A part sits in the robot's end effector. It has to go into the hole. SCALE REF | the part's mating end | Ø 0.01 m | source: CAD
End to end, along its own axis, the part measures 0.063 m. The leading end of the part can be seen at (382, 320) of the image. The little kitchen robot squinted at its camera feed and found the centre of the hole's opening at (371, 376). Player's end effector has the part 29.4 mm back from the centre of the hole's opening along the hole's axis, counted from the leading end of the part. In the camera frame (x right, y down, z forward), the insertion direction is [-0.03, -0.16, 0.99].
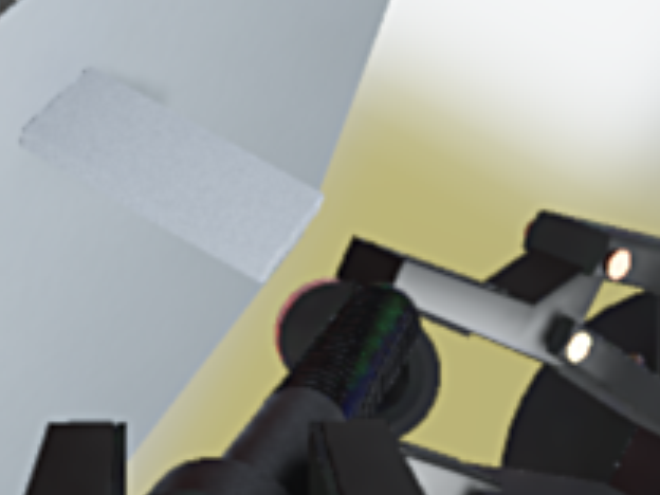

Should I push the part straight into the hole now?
Not yet. Swing the part's tail end 22 degrees right and 14 degrees toward the top of the picture, pivoting on its tip. Move the part 3 mm right and 12 mm toward the bottom of the picture. Then push it straight in.
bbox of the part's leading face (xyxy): [344, 282, 421, 356]
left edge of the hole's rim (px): (331, 376)
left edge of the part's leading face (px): (344, 314)
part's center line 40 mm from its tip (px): (280, 461)
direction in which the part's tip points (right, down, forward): [0.36, -0.38, 0.86]
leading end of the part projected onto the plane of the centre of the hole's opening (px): (349, 295)
